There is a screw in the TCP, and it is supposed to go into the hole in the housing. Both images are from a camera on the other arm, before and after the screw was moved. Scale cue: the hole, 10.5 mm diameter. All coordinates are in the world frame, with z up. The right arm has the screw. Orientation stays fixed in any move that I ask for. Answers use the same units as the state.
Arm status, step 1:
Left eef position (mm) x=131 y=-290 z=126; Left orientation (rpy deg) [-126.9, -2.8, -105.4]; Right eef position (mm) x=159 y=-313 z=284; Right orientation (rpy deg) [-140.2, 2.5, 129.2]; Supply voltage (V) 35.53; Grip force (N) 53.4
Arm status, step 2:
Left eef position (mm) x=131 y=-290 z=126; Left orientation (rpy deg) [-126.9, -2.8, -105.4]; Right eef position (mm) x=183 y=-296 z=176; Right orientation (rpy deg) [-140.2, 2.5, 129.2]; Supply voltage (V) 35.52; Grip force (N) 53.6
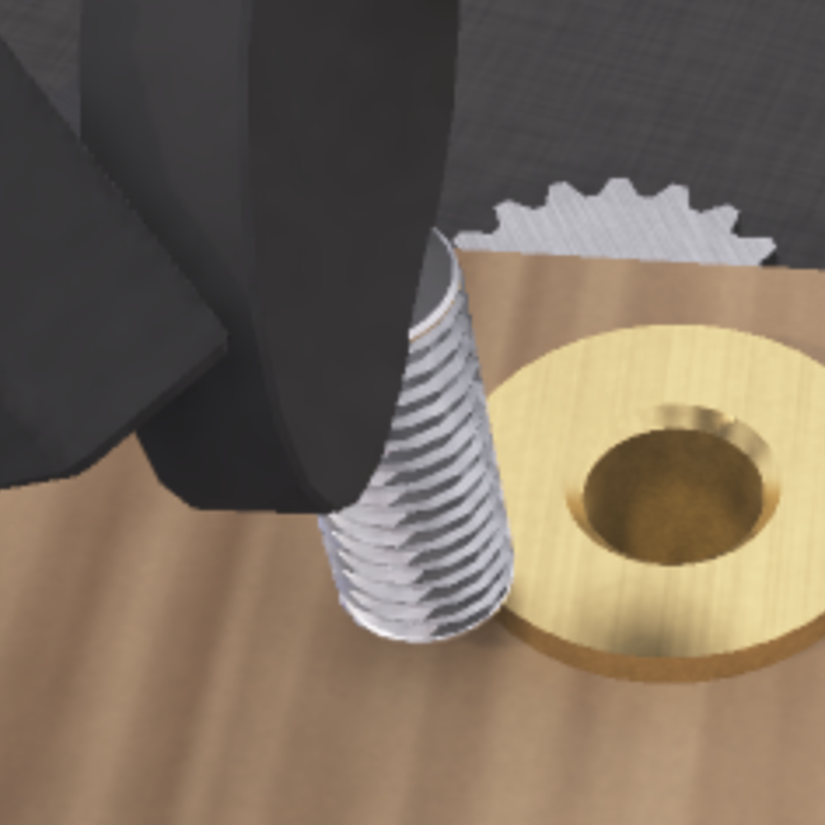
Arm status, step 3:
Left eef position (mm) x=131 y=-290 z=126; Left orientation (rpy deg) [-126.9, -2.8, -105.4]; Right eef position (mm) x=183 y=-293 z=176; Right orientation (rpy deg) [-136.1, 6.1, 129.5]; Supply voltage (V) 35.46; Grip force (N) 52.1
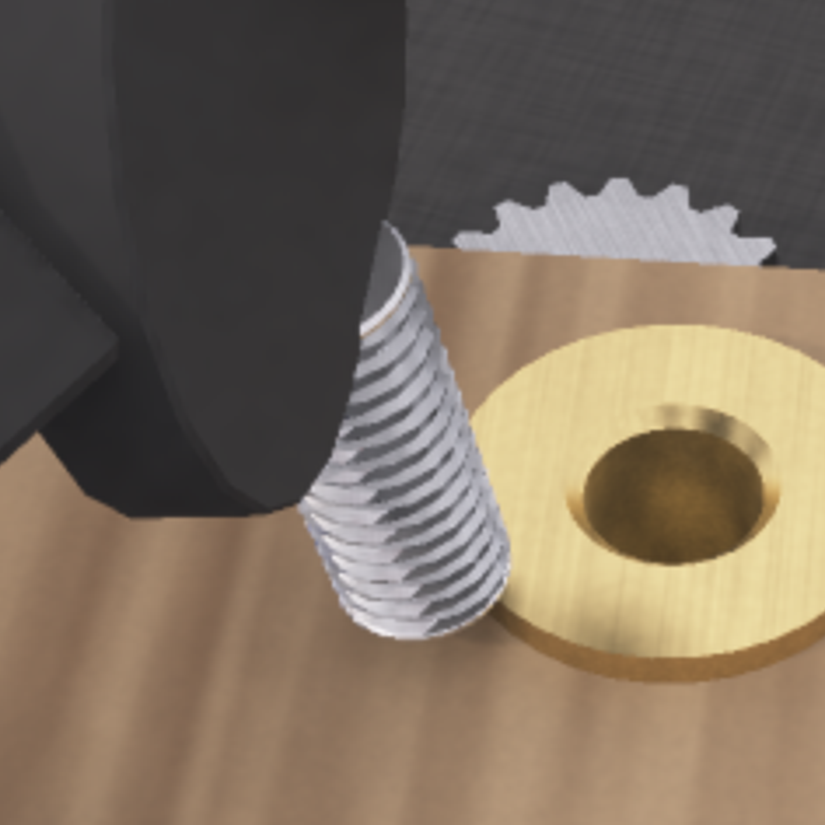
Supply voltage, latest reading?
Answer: 35.46 V
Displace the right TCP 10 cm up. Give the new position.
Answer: x=183 y=-293 z=276
